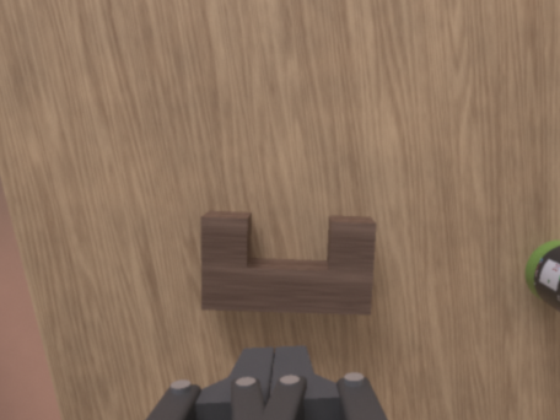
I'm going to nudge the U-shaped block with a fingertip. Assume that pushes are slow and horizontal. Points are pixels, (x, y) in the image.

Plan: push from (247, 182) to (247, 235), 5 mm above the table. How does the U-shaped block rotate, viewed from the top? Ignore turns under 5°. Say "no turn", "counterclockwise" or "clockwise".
counterclockwise
